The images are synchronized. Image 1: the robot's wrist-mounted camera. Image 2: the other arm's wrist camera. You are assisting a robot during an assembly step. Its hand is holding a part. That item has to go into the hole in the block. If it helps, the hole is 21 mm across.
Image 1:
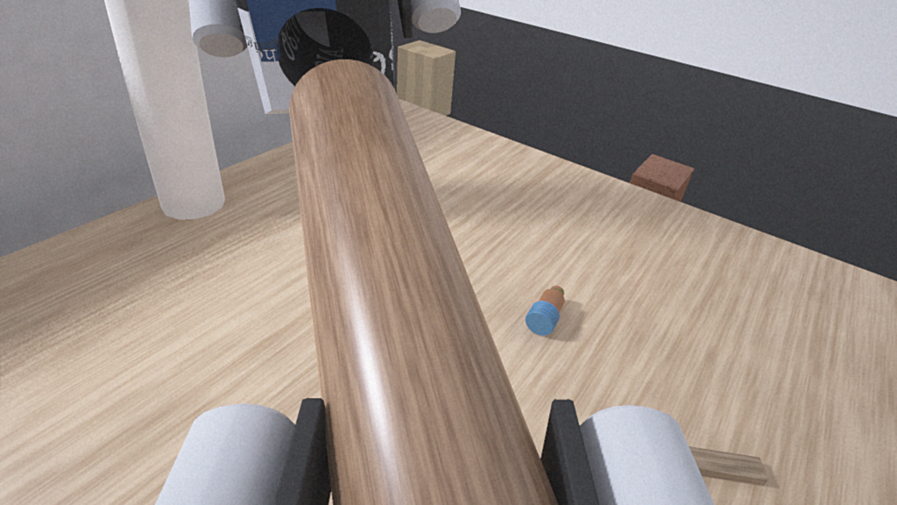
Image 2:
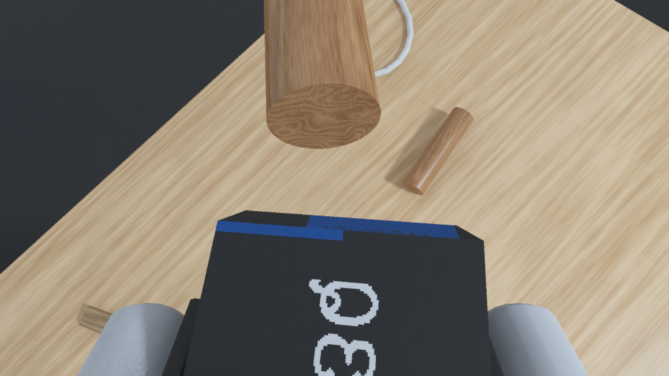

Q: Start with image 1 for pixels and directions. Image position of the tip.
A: (345, 111)

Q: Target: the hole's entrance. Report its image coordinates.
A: (325, 57)

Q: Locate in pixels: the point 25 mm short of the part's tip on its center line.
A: (365, 192)

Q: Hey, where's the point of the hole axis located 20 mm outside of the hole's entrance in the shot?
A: (317, 103)

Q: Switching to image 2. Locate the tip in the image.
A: (324, 120)

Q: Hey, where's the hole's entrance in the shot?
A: (343, 243)

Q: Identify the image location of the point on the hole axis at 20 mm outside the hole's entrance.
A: (353, 133)

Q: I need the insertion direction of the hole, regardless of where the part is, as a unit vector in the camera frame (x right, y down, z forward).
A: [-0.09, 0.92, -0.38]

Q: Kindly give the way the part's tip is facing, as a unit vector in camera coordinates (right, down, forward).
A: [0.09, 0.91, -0.40]

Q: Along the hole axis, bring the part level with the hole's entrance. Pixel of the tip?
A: (309, 241)

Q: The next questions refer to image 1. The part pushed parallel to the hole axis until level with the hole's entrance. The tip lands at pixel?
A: (351, 58)

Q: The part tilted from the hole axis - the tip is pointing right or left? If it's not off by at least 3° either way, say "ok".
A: left
